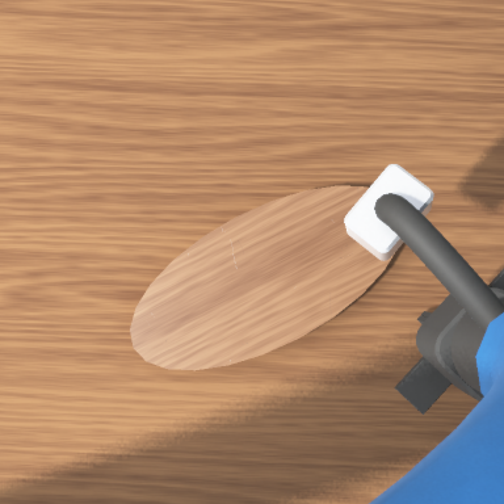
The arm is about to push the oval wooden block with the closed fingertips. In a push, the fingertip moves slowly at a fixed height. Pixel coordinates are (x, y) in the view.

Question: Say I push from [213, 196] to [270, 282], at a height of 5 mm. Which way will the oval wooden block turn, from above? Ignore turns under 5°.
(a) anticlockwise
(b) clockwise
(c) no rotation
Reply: c
